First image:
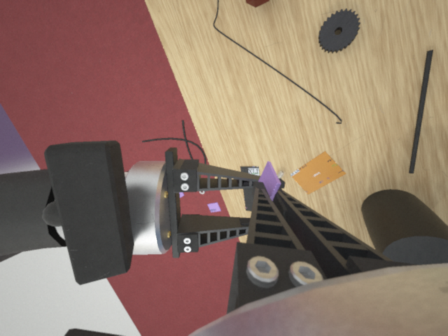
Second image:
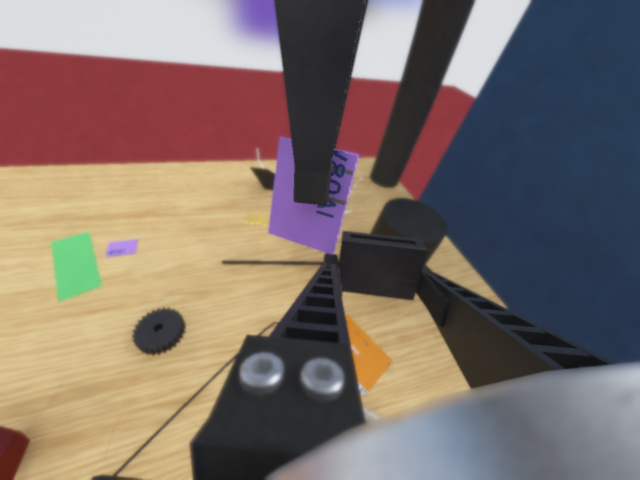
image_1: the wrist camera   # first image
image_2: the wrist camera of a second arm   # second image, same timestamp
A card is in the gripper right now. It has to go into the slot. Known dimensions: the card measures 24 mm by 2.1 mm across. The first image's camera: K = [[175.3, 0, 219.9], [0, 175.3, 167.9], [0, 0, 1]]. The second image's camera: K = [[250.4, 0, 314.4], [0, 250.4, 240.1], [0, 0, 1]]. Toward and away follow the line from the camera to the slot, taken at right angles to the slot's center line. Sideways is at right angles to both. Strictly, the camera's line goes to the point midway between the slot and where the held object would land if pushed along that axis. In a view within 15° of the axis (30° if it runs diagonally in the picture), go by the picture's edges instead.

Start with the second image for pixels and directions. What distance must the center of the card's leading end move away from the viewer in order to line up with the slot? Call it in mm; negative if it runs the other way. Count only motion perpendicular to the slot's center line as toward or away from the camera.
16.3
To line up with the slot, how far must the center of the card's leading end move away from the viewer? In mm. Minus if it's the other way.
16.3
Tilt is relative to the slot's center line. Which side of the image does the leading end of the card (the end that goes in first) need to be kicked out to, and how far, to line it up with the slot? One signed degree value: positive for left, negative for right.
-7°
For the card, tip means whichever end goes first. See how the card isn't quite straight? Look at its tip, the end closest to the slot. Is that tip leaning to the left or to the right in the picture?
Left
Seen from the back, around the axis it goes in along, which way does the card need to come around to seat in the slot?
Counterclockwise
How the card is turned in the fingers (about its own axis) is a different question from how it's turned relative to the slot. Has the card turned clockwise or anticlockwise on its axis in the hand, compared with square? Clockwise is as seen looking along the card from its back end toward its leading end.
clockwise
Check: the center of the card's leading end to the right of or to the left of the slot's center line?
left
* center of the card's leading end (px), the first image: (262, 175)
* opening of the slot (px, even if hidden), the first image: (275, 214)
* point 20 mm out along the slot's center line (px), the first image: (282, 230)
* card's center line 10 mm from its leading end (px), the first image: (264, 182)
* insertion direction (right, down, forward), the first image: [0.07, -0.29, 0.96]
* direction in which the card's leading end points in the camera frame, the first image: [0.08, -0.40, 0.91]
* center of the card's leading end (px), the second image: (300, 242)
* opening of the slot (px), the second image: (382, 239)
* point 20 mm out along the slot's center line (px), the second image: (392, 188)
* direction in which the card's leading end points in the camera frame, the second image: [-0.19, 0.89, 0.42]
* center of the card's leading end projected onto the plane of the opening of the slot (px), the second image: (300, 247)
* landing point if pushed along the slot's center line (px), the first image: (261, 175)
